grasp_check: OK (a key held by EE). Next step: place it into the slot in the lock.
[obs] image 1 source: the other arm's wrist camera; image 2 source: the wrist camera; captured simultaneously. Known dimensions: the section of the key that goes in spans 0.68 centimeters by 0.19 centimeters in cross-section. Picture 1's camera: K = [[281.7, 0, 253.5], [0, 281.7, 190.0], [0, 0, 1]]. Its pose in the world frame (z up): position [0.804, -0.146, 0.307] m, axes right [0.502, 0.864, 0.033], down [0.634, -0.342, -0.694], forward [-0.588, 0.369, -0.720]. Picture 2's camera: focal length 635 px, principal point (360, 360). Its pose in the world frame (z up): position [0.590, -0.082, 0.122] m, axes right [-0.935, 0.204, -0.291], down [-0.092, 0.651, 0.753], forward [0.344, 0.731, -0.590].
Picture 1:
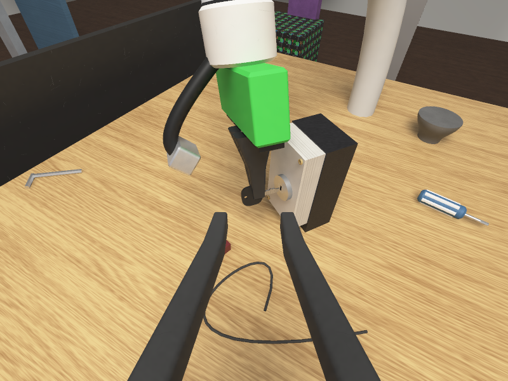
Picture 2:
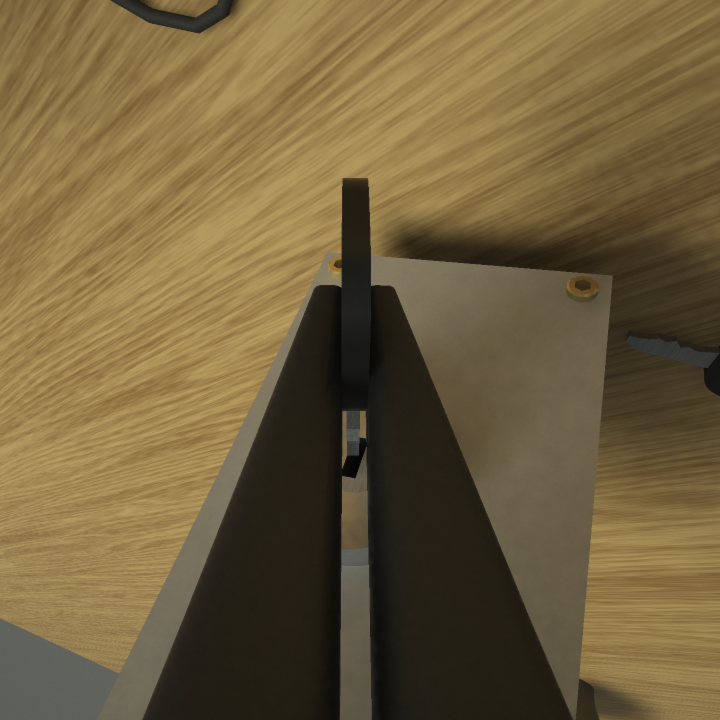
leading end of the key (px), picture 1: (279, 188)
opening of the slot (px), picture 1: (280, 188)
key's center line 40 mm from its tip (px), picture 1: (246, 196)
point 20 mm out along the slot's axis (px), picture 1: (265, 193)
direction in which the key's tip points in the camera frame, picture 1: [0.95, -0.23, 0.20]
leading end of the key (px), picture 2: (352, 450)
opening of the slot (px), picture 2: (354, 456)
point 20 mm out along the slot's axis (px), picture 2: (331, 380)
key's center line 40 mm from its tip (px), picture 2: (355, 254)
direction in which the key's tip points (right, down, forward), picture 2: [-0.02, 0.65, 0.76]
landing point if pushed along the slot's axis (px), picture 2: (354, 456)
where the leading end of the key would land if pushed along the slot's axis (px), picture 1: (280, 188)
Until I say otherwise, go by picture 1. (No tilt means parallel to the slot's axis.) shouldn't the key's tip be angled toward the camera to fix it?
no
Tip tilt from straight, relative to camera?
8° toward the camera.
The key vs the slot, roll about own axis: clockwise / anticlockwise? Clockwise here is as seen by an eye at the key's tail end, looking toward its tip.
anticlockwise
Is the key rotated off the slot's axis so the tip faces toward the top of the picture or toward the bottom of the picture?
down
